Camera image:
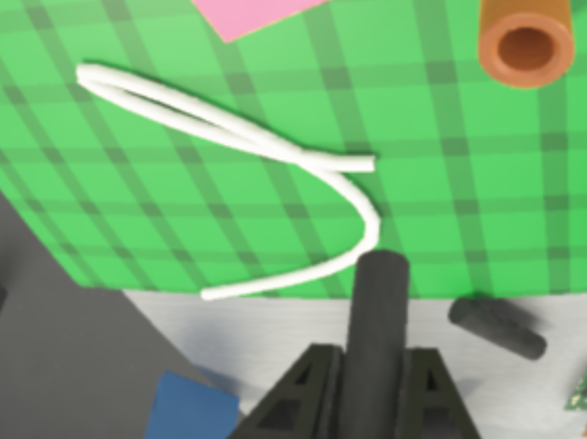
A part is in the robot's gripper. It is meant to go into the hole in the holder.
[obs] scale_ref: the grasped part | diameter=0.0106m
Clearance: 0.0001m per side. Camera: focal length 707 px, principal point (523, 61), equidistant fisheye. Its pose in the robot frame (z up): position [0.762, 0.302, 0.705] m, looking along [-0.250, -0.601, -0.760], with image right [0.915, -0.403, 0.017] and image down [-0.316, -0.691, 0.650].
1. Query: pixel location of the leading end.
(383, 264)

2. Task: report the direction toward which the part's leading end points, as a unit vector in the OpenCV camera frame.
[-0.05, -0.62, 0.78]

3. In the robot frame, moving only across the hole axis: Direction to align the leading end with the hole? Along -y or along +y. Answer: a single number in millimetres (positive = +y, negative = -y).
+14.7

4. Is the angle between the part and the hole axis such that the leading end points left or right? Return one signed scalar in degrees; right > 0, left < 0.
-2

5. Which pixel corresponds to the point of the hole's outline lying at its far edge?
(522, 75)

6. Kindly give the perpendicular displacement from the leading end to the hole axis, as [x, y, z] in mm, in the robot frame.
[36.5, 14.7, 0.0]

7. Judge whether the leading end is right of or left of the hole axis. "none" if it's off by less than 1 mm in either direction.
left

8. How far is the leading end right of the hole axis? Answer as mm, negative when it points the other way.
-24.1

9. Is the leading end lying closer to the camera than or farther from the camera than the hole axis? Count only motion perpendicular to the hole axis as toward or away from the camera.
farther

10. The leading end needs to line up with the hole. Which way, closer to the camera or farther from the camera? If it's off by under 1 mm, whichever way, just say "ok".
closer

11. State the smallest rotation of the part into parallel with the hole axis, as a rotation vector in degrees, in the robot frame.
[1, -3, 0]

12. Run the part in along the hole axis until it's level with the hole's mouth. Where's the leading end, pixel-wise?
(397, 155)

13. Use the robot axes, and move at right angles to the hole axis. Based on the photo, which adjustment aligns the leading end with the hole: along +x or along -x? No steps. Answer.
+x

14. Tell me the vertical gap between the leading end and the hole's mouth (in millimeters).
28.0 mm

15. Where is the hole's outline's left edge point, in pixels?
(497, 51)

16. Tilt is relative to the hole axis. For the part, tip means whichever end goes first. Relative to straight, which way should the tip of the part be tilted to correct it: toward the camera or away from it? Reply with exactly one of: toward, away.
toward

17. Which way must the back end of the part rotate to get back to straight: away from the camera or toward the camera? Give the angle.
Away from the camera, 2°

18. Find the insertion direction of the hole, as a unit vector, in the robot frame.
[0.00, 0.00, -1.00]

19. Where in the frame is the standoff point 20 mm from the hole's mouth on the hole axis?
(528, 131)

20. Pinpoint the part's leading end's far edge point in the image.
(384, 280)

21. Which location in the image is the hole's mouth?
(526, 53)

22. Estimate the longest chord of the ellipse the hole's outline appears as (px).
58 px

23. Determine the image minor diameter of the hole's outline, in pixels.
44 px

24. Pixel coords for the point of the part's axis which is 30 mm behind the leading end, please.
(371, 409)
